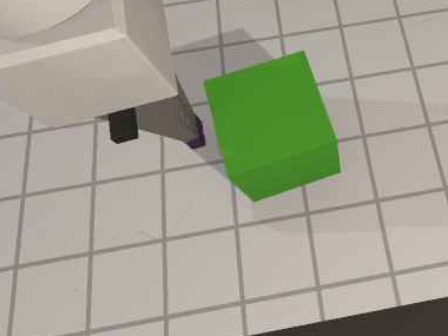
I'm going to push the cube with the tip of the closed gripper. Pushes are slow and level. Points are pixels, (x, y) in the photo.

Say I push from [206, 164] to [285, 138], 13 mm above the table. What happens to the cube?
It slides along with almost no turn.
